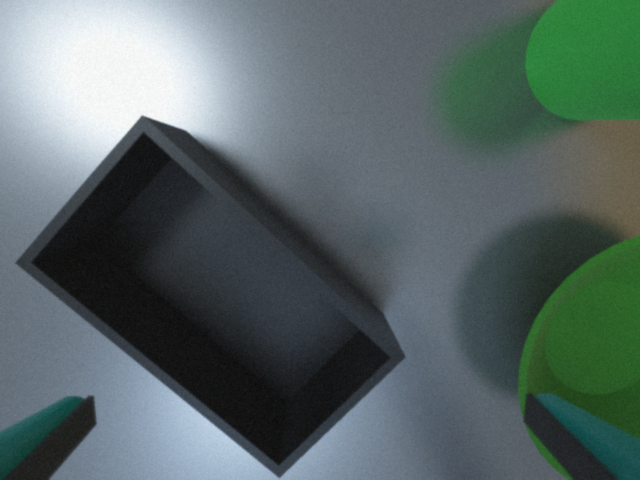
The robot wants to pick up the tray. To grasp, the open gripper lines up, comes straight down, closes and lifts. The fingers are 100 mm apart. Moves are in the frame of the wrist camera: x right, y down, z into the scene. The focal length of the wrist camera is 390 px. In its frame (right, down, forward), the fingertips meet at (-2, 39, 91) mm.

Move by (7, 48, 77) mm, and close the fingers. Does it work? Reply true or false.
false

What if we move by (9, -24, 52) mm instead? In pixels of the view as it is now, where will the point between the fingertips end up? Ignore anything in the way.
(338, 283)

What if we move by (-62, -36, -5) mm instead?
(31, 254)

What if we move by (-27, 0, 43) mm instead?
(237, 354)

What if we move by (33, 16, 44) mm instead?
(410, 399)

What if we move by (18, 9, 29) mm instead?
(373, 396)

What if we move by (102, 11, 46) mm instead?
(603, 383)

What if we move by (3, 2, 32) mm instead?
(324, 372)
